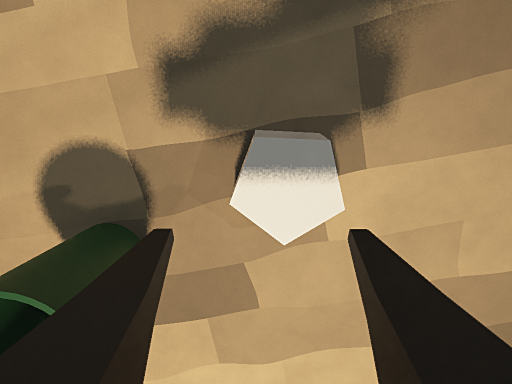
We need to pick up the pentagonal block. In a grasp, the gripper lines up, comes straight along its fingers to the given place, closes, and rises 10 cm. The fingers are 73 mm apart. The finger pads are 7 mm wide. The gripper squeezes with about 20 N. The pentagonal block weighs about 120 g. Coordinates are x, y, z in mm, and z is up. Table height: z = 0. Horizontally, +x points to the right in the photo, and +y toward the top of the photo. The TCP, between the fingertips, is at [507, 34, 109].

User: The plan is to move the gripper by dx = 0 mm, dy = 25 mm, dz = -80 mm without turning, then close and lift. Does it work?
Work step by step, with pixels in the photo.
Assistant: Open fingertips: [201, 146] and [319, 146]
Their height above the table: 30 mm
Way in: a finger hits the pentagonal block at [328, 158].
Answer: No
